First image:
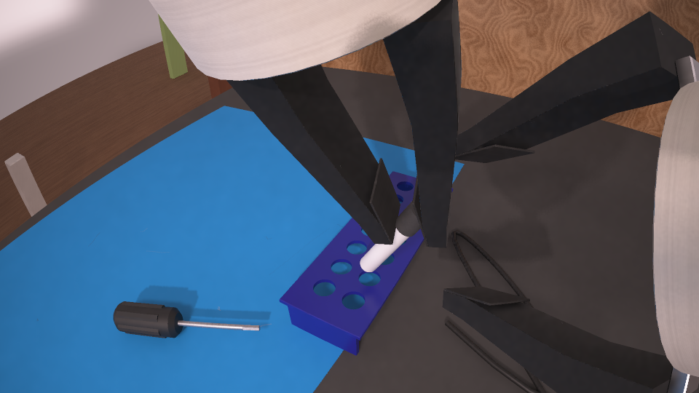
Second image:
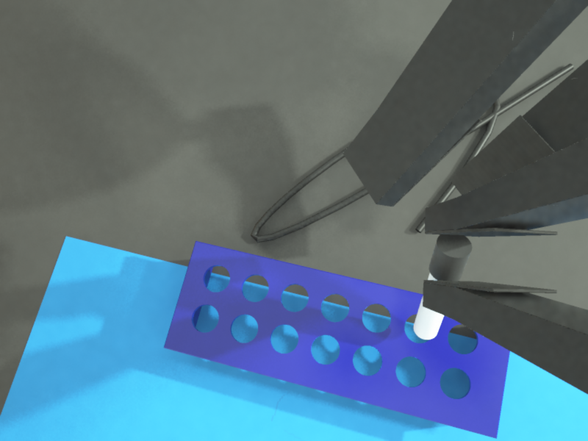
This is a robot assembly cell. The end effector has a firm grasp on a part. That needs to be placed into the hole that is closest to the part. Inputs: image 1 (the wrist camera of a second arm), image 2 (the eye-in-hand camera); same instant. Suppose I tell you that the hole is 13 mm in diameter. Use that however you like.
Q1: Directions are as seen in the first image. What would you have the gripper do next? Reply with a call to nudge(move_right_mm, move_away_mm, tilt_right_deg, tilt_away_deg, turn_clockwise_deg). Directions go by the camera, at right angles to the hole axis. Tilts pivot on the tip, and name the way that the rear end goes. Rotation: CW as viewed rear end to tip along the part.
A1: nudge(1.4, 0.5, -27, 12, 0)
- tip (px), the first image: (367, 265)
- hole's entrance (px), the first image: (369, 277)
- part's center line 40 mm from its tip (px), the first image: (404, 227)
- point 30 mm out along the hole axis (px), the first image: (370, 240)
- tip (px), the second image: (424, 330)
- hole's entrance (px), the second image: (419, 328)
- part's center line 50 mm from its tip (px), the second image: (450, 255)
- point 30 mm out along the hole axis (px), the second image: (429, 324)
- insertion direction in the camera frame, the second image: [0.10, 0.25, 0.96]
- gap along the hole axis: 11 mm
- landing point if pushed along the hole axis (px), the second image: (421, 331)
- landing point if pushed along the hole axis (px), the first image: (367, 278)
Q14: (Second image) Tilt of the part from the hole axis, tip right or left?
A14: left
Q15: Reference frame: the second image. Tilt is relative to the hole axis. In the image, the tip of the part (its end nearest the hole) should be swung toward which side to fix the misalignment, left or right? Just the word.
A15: right
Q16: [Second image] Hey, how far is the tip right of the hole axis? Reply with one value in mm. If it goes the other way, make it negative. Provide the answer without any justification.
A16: 1
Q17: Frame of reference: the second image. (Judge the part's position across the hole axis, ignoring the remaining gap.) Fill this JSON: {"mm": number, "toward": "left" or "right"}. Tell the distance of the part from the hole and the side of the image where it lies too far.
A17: {"mm": 1, "toward": "right"}
